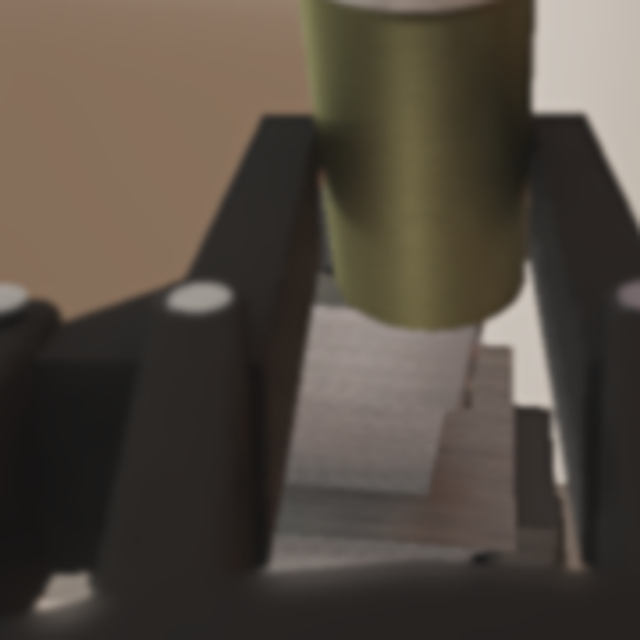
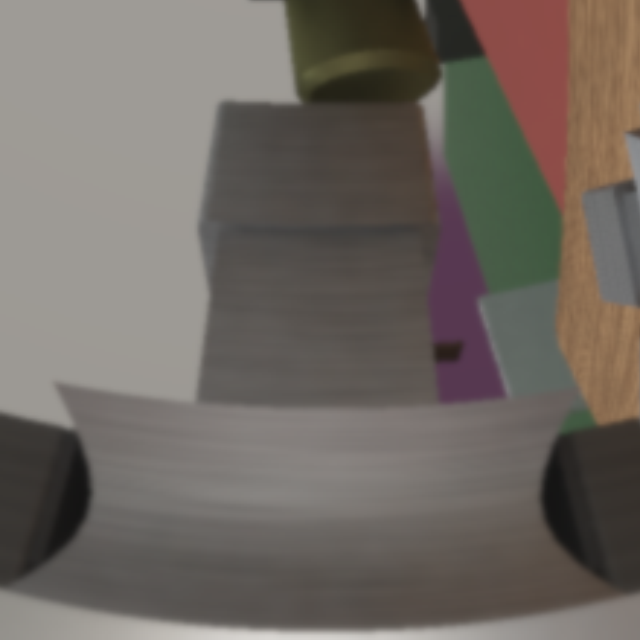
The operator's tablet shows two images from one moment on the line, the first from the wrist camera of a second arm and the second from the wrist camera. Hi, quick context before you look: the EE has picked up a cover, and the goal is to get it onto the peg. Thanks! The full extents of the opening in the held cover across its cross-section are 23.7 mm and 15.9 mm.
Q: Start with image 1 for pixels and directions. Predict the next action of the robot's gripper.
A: Swing the cover's back end 7° right, pivoting on its leading end. Move the cover 7.2 mm right and 10.6 mm toward the camera. Then slide it straight on.
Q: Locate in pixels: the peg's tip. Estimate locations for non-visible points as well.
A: (431,284)
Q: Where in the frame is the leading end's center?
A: (370,230)
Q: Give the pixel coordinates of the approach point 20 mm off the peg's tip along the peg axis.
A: (435,365)
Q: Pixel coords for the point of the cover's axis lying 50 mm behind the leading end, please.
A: (348,420)
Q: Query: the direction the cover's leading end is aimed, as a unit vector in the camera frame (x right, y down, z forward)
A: [0.10, -0.70, -0.71]
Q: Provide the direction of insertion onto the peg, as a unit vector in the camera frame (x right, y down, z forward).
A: [-0.02, -0.68, -0.73]
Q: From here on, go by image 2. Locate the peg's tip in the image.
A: (371,92)
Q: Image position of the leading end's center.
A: (319,149)
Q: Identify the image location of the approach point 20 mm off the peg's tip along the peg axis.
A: (396,190)
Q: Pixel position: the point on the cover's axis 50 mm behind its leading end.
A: (316,432)
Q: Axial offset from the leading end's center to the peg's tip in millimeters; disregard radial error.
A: 3.1 mm
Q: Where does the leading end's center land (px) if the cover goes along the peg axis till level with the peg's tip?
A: (317,135)
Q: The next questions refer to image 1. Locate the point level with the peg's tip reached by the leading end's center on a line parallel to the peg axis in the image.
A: (368,217)
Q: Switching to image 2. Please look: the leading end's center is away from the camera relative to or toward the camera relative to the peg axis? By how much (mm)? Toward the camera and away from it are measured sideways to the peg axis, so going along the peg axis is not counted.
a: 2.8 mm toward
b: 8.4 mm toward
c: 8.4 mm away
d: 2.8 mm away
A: c
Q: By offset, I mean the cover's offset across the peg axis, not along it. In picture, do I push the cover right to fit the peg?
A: Yes
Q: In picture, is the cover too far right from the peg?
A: No
